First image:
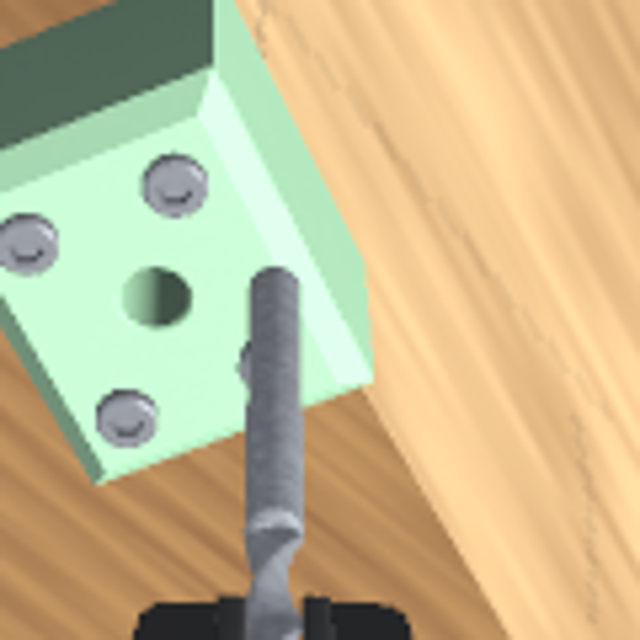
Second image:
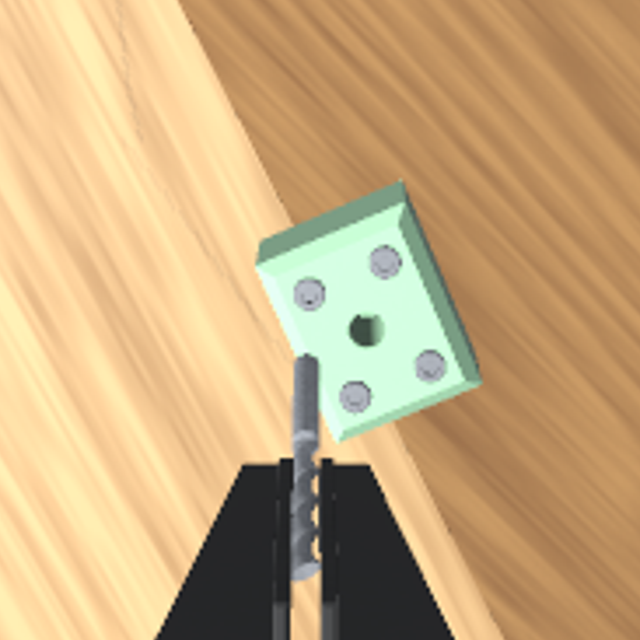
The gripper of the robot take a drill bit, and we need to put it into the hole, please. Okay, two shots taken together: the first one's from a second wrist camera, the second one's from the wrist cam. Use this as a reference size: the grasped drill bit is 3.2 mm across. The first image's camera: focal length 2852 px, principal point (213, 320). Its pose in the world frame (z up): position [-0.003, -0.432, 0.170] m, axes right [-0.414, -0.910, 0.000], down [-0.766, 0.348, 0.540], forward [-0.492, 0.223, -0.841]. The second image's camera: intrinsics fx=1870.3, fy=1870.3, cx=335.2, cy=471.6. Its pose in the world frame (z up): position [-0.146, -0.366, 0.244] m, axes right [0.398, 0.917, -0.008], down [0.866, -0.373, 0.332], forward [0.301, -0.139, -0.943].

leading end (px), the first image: (275, 286)
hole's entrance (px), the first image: (154, 299)
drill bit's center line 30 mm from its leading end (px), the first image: (273, 567)
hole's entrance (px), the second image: (368, 330)
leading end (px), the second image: (306, 365)
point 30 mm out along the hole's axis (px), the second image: (370, 401)
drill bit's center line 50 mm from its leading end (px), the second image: (305, 527)
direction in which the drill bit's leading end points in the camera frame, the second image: [-0.01, -0.37, 0.93]
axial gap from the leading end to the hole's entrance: 4.1 mm
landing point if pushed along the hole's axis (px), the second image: (307, 356)
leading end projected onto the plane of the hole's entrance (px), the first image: (274, 252)
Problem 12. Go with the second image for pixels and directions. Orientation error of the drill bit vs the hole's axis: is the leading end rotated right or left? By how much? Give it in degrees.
left, 1°
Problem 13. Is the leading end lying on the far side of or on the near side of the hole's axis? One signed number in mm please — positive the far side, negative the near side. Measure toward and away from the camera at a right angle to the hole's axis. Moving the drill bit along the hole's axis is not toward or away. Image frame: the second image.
3.6
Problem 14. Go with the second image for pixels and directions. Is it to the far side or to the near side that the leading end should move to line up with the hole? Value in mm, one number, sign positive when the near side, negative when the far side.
3.6
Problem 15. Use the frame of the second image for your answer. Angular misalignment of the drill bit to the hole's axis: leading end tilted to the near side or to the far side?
near side
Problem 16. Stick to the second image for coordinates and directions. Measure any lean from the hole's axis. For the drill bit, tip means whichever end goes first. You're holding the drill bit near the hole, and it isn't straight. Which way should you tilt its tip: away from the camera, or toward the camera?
away
